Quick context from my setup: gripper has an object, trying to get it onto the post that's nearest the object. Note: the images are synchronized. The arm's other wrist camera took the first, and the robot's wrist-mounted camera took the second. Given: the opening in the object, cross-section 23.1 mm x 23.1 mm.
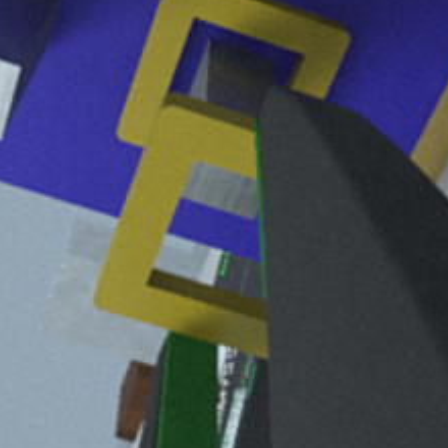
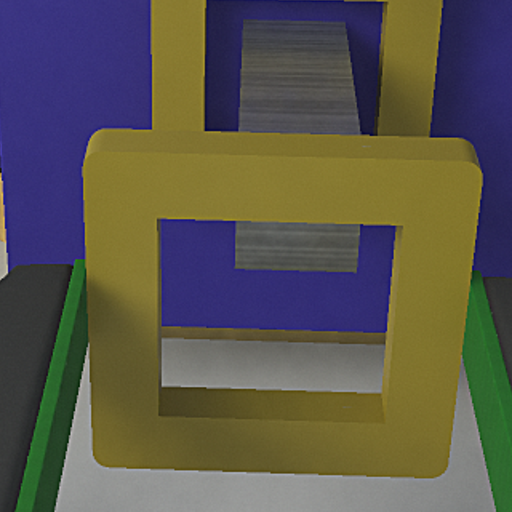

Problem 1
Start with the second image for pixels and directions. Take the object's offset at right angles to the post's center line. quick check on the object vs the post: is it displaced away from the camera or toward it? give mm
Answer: away from the camera, 3 mm
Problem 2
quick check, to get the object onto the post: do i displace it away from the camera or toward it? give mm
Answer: toward the camera, 3 mm
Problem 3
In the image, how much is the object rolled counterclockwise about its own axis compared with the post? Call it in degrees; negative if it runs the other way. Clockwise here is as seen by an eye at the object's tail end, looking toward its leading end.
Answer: 0
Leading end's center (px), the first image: (242, 229)
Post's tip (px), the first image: (229, 175)
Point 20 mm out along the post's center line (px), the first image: (230, 241)
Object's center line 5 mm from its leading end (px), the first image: (242, 247)
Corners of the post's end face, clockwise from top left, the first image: (204, 127), (283, 153), (253, 220), (178, 196)
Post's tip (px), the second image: (298, 217)
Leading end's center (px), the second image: (275, 296)
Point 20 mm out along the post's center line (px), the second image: (302, 319)
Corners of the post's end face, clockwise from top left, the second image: (237, 159), (364, 163), (356, 272), (234, 268)
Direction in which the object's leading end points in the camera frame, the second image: [0.04, -0.48, 0.88]
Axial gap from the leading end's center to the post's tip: 11 mm
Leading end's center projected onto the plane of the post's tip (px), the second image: (274, 240)
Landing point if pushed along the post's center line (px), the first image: (241, 192)
